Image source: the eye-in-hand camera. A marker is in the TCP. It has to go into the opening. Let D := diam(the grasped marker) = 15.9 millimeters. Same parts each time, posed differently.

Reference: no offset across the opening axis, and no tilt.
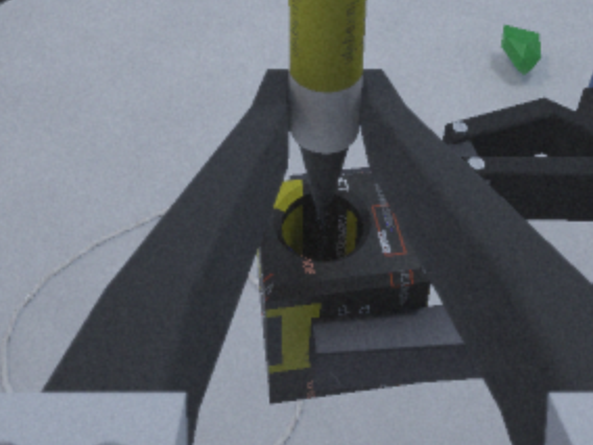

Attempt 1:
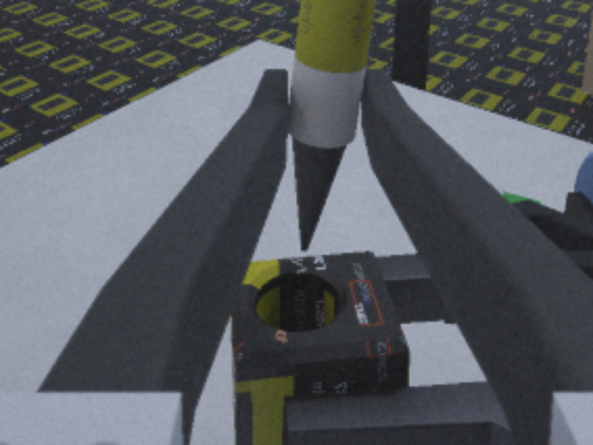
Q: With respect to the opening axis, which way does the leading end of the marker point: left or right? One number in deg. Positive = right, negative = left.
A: -7

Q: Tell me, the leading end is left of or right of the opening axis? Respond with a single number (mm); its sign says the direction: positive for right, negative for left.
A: +1.6

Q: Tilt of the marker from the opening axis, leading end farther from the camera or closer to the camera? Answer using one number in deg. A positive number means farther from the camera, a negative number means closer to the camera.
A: 0

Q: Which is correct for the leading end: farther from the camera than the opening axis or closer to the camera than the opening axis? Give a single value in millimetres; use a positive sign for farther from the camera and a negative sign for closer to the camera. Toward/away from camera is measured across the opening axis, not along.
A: -1.7

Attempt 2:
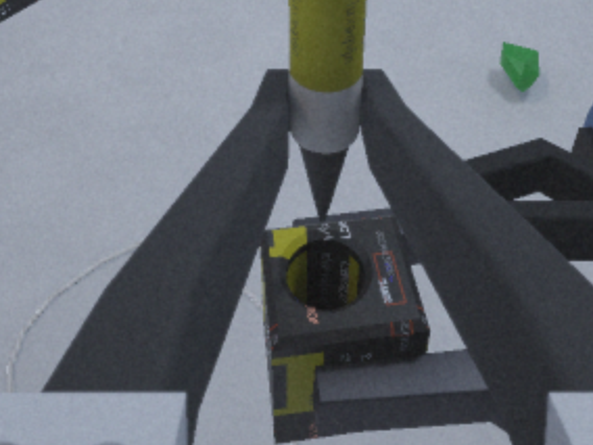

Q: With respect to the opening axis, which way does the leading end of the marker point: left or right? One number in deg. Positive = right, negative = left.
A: 0

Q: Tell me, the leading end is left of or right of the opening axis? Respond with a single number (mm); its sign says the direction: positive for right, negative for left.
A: -1.2

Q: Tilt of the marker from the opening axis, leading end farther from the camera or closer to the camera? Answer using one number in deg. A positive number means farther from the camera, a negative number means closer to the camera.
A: 0

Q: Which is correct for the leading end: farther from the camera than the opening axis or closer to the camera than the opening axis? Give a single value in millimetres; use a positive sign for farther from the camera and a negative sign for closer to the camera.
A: +1.9
